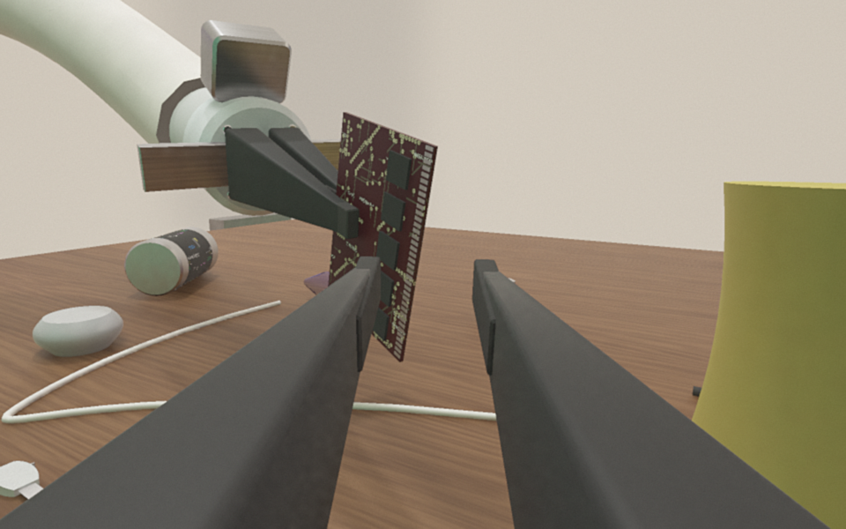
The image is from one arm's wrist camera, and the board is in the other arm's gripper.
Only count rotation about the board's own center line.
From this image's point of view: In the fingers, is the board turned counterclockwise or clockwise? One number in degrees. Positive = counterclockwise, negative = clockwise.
-3

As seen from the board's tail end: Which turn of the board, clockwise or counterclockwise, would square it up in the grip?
Clockwise

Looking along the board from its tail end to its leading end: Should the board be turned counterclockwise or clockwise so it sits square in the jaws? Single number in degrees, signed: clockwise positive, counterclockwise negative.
+3

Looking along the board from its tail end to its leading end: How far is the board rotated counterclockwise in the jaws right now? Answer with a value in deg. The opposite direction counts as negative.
+3
